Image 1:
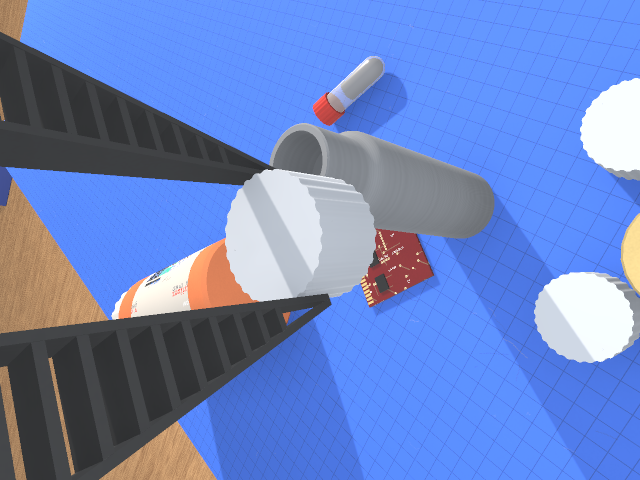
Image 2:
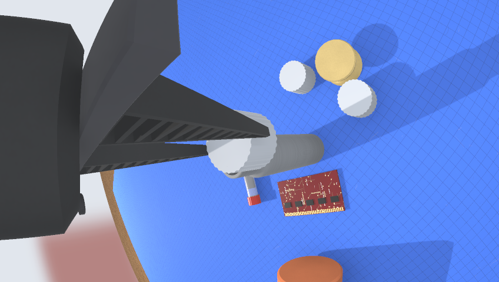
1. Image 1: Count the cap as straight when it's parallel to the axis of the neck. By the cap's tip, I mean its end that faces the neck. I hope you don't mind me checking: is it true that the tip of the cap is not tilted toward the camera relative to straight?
Yes
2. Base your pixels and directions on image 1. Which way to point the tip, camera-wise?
Toward the camera.
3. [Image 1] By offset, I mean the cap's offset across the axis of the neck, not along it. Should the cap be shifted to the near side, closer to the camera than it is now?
No
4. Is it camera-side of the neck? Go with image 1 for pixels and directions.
Yes.
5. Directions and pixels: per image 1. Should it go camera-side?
No.
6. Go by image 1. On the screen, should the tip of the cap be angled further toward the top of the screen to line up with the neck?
No
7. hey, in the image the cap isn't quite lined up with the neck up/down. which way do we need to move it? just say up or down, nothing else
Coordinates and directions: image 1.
up
